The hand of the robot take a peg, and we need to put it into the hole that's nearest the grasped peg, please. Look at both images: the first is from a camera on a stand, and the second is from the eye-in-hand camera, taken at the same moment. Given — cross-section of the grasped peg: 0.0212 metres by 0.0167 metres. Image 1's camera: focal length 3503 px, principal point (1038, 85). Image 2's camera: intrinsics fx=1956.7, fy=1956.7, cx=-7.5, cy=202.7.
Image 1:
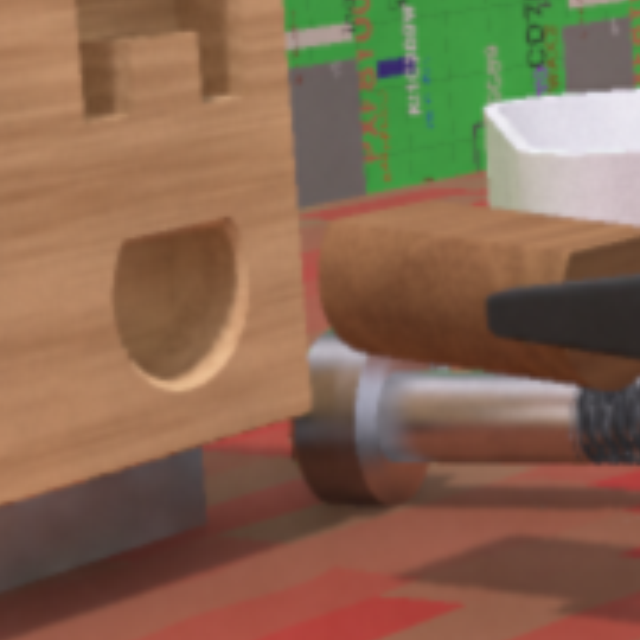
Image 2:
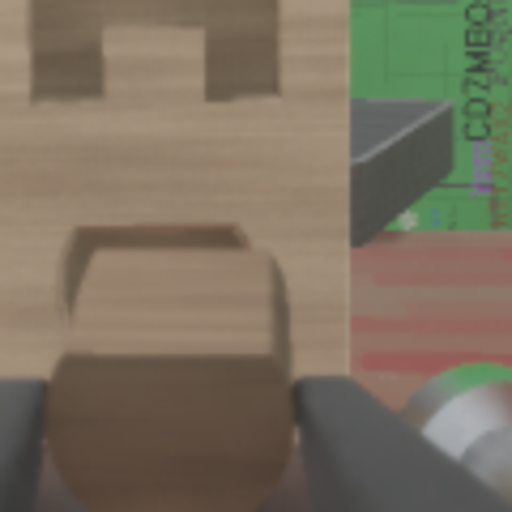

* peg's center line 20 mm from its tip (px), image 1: (519, 281)
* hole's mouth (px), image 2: (156, 287)
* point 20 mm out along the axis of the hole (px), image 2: (157, 325)
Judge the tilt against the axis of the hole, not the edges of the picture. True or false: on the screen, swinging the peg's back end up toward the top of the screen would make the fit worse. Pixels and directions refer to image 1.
False
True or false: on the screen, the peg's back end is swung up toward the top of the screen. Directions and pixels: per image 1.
False
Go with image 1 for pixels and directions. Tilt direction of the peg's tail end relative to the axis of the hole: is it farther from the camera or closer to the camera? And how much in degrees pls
closer, 2.3 deg
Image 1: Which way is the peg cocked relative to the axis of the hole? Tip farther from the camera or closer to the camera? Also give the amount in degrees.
farther, 2.3 deg
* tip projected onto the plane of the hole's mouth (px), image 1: (196, 256)
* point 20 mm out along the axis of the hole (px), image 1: (318, 294)
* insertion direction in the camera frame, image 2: [0.08, -0.16, 0.98]
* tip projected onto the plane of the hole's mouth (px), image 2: (180, 257)
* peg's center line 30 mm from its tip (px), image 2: (170, 406)
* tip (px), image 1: (381, 262)
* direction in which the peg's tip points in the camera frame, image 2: [0.13, -0.23, 0.96]
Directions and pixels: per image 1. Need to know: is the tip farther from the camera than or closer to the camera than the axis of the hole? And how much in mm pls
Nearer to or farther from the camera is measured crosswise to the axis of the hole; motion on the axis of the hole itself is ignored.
farther, 2.0 mm
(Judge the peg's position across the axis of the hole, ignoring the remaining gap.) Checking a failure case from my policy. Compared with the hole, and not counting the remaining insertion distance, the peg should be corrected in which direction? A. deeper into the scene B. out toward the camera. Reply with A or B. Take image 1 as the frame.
B
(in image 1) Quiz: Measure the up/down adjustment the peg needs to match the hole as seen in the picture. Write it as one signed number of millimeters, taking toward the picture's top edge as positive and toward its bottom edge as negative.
-3.9 mm
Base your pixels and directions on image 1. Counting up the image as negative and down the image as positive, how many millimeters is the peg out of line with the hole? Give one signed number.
-3.9 mm
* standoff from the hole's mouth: 27.2 mm
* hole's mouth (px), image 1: (182, 289)
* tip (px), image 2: (183, 308)
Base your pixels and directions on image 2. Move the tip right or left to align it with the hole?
left
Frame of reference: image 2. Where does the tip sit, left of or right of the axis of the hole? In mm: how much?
right, 2.6 mm
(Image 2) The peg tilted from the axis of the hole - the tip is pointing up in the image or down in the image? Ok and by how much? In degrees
up, 4.1 deg
